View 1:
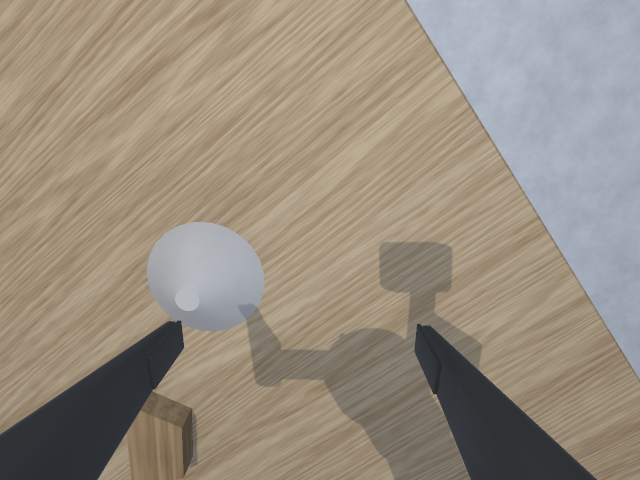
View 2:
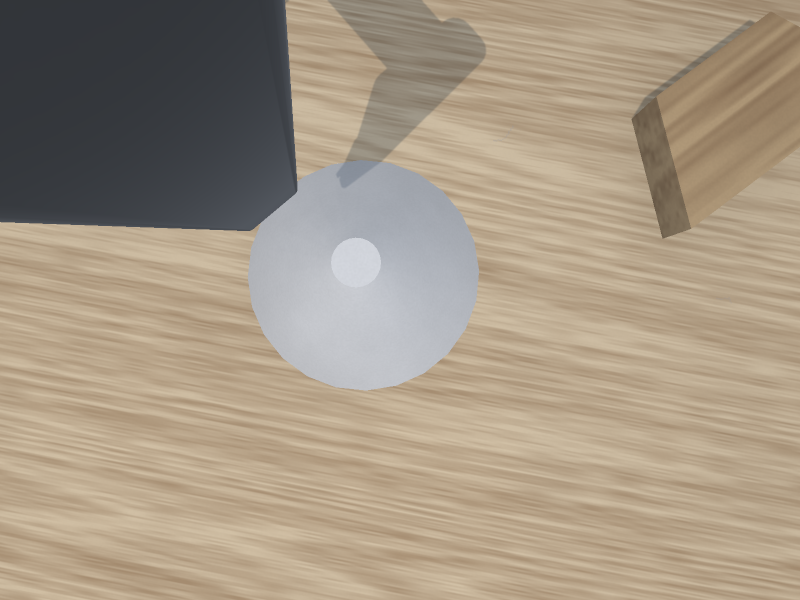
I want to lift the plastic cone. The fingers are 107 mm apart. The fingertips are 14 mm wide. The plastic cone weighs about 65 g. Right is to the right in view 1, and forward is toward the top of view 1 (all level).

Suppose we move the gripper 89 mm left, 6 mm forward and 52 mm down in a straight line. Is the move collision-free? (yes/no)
yes
